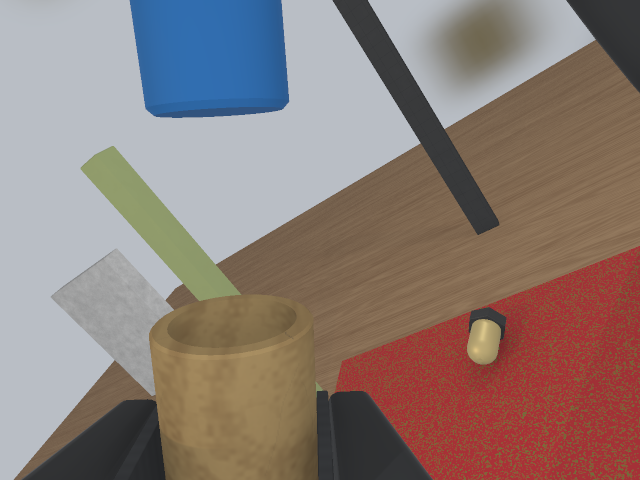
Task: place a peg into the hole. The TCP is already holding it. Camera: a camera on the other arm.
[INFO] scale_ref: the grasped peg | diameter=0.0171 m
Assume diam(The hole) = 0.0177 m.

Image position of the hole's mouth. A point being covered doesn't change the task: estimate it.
(233, 319)
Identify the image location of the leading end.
(220, 112)
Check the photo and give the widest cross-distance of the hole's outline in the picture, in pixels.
129
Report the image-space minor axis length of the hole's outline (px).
47
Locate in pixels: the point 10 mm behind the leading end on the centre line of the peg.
(210, 25)
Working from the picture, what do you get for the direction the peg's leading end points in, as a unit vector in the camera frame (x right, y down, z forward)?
[0.07, 0.97, 0.22]
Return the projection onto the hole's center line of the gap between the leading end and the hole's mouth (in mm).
28
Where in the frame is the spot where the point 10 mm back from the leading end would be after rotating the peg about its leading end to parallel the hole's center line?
(213, 25)
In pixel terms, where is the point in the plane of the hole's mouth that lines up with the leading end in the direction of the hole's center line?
(236, 325)
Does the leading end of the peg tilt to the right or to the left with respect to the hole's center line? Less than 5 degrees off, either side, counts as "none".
none
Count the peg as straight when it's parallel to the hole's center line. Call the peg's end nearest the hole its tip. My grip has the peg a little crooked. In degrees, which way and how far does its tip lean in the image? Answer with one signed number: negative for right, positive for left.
-2.0°
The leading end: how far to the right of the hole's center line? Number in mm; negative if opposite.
0
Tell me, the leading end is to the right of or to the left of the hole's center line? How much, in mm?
0 mm
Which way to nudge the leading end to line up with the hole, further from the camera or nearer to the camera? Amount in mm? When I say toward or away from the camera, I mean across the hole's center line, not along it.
2 mm further
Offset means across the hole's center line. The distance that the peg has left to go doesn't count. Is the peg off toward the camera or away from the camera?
toward the camera
